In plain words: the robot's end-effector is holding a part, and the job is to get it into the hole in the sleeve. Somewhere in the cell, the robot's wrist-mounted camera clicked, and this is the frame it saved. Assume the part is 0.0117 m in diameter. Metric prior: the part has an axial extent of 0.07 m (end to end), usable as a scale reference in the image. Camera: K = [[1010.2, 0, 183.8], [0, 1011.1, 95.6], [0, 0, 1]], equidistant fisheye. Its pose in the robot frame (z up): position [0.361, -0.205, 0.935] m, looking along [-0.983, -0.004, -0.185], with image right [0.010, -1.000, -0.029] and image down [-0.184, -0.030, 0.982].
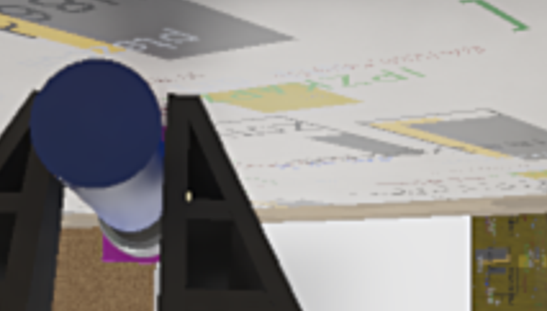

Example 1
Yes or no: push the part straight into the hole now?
Yes. It's lined up and straight, so push it straight in.

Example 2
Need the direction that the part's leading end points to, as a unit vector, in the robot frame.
[-1.00, 0.00, 0.00]

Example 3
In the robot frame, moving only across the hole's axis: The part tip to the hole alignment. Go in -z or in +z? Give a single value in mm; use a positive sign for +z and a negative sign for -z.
-0.1

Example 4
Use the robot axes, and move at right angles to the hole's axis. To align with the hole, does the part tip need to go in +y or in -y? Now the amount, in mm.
+y, 0.2 mm

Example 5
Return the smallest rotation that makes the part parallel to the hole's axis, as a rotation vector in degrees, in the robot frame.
[0, 0, 0]
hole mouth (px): (137,211)
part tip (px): (129,193)
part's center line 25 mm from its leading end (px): (121,176)
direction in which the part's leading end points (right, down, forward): [-0.01, 0.18, 0.98]

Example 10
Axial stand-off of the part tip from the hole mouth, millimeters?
Can't tell exactly from nearly end-on: roughly 34 to 54 mm. A side view would help.
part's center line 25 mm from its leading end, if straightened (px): (121,176)
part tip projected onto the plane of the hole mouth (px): (138,211)
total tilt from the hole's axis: 0.0°
